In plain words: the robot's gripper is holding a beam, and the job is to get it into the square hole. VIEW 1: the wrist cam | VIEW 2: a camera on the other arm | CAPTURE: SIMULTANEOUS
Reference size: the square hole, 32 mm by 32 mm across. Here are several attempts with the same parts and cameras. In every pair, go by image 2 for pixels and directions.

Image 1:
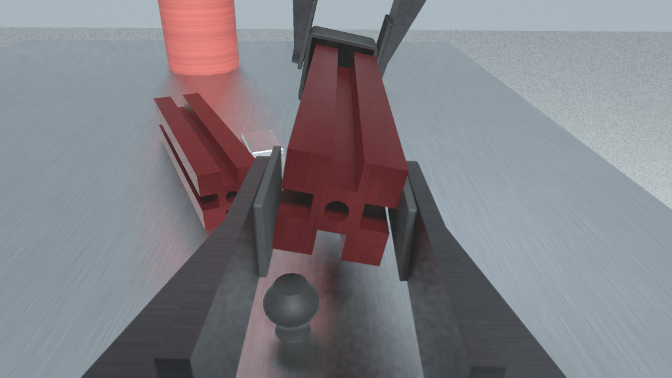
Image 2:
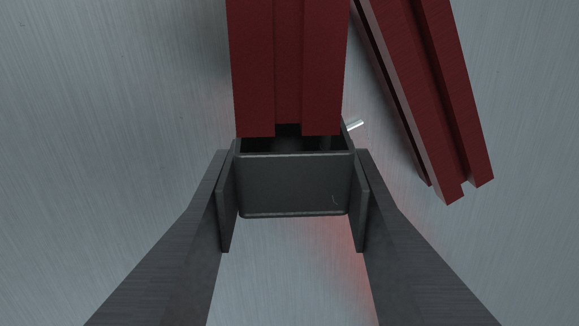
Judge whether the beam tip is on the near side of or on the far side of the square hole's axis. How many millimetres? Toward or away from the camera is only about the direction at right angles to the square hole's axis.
far side, 1 mm

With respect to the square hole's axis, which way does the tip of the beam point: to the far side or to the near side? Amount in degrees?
0°

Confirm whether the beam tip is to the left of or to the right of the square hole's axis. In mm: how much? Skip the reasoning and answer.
left, 2 mm

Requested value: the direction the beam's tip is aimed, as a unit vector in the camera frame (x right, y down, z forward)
[-0.01, 0.85, 0.53]

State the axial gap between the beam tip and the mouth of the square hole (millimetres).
4 mm

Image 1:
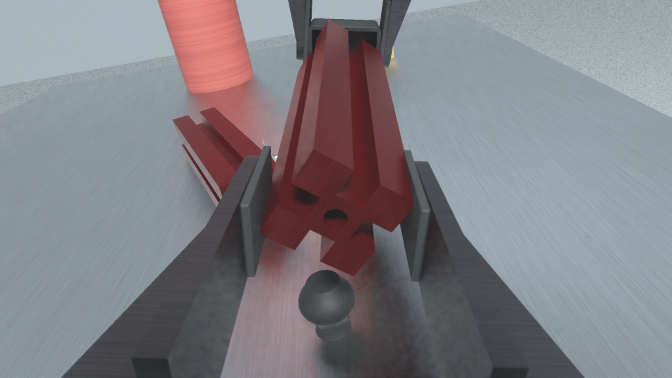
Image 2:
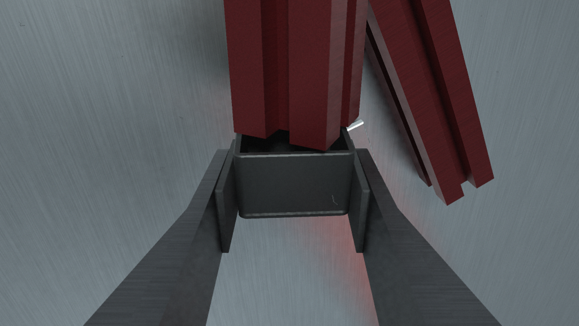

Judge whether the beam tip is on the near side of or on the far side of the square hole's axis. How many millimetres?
near side, 1 mm

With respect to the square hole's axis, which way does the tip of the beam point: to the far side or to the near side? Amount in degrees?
near side, 5°

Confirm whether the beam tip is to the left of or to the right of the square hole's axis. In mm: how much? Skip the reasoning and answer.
right, 3 mm

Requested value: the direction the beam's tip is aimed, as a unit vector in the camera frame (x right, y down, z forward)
[0.00, 0.89, 0.46]

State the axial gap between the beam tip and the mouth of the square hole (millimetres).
2 mm
